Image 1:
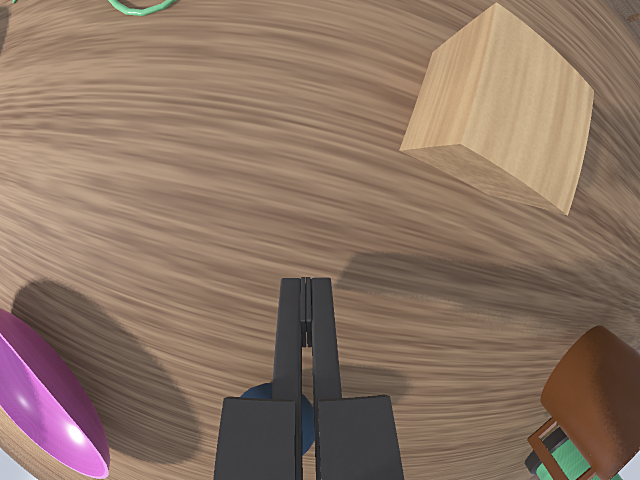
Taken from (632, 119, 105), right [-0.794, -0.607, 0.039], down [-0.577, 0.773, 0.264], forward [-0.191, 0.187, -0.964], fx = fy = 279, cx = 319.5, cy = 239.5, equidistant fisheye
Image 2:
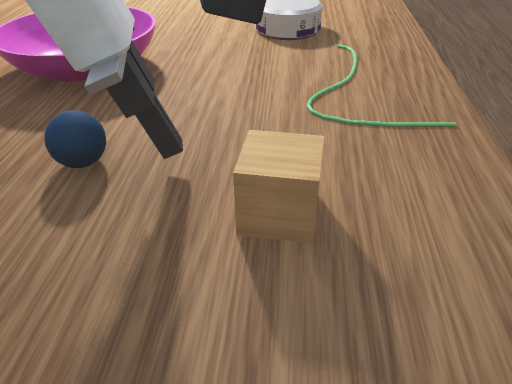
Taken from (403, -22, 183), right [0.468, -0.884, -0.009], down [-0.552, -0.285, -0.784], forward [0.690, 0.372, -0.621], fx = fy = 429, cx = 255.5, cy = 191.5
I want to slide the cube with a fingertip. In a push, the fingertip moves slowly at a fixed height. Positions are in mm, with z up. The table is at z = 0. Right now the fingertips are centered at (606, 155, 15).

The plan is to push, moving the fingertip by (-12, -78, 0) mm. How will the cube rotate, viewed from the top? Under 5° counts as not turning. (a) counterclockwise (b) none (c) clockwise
b

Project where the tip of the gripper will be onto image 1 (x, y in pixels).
(465, 141)

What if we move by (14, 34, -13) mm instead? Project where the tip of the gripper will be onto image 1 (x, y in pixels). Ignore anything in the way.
(235, 315)

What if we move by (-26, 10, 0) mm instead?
(345, 343)

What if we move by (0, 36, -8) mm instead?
(256, 343)

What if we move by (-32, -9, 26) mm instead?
(409, 359)
